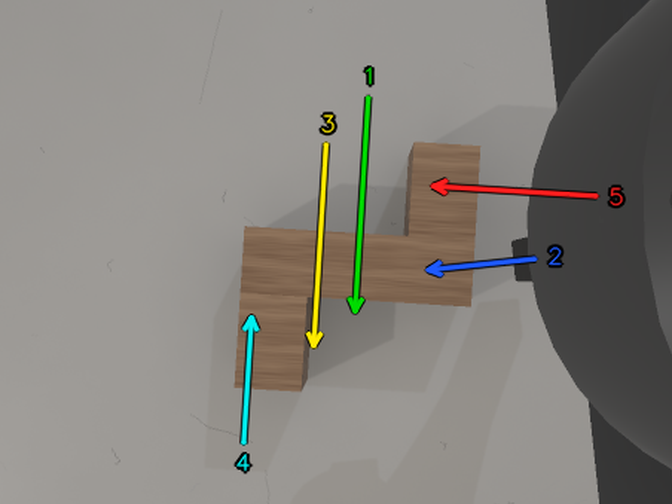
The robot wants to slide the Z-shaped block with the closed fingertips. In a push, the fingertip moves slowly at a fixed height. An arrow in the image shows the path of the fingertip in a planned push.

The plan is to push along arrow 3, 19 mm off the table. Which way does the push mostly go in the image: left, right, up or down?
down

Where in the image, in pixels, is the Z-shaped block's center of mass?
(357, 267)

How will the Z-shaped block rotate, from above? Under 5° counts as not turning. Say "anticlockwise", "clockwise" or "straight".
anticlockwise
